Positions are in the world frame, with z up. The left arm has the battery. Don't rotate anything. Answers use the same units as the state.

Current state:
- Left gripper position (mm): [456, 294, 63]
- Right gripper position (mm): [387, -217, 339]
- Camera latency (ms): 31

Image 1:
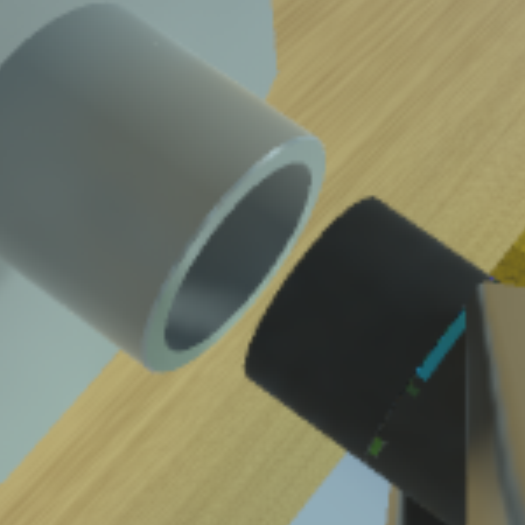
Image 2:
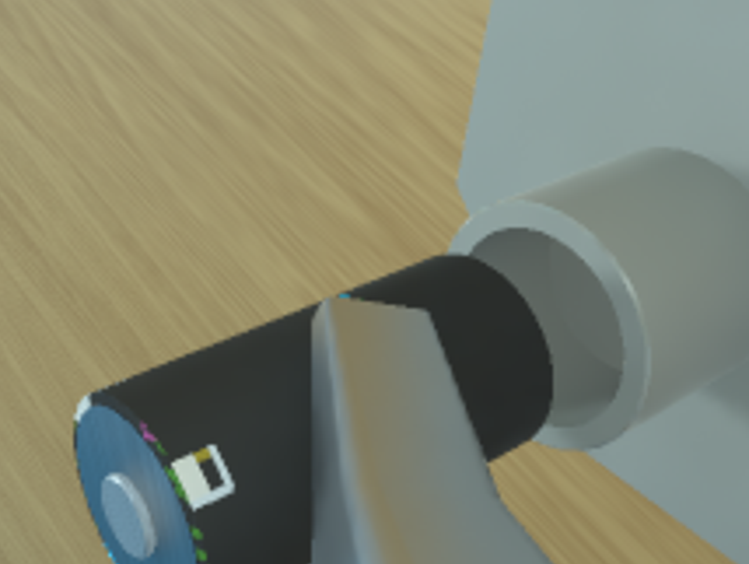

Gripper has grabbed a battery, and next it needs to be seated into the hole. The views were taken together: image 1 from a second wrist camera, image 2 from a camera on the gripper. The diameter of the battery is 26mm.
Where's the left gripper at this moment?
[456, 294, 63]
